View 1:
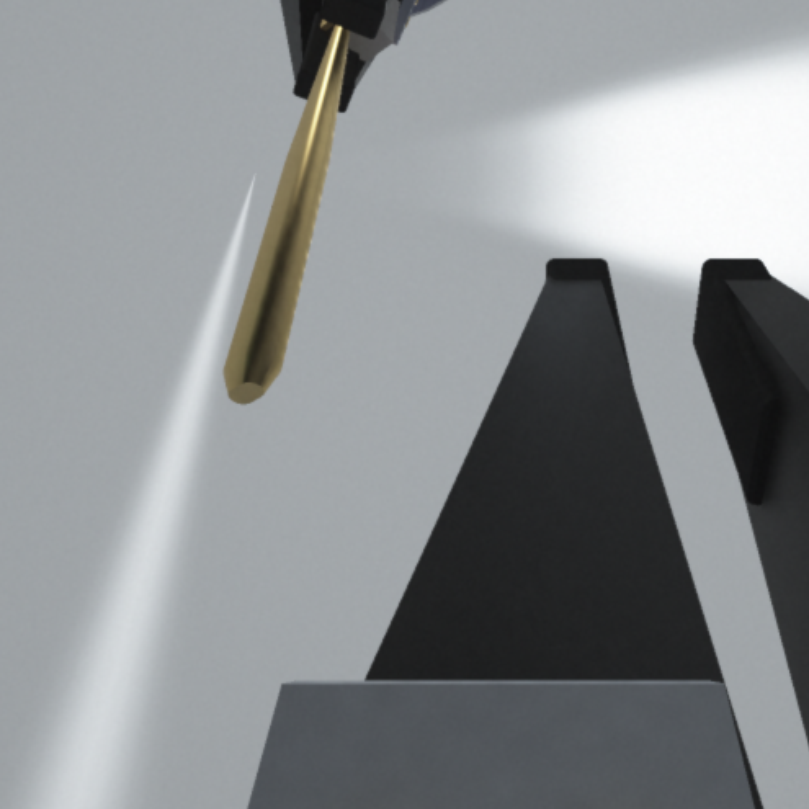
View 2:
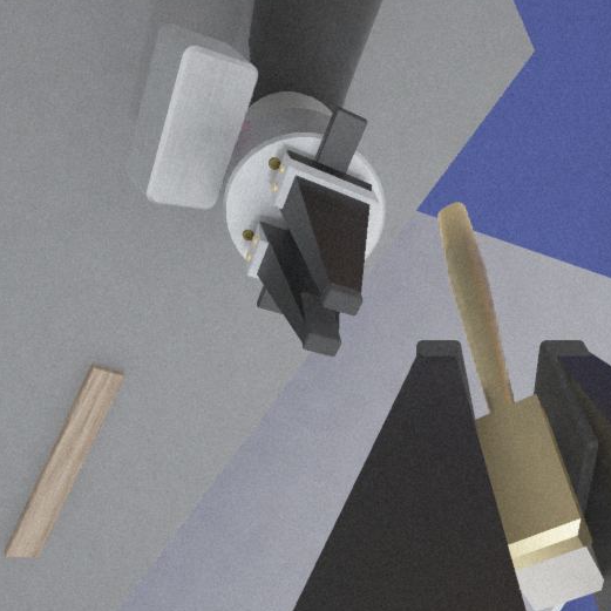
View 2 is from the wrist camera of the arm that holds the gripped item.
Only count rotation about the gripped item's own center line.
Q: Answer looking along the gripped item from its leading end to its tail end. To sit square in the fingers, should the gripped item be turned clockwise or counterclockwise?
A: Counterclockwise
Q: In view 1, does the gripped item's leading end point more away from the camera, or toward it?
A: Toward
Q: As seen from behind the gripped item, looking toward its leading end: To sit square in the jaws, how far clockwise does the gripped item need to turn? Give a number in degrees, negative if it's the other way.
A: 28
